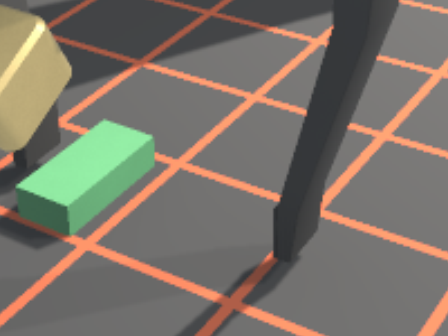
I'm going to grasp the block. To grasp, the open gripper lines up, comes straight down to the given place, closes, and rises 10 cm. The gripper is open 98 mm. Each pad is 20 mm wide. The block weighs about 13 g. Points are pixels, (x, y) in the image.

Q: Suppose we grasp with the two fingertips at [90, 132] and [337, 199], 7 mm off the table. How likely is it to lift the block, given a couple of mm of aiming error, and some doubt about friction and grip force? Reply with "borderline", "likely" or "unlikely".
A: unlikely
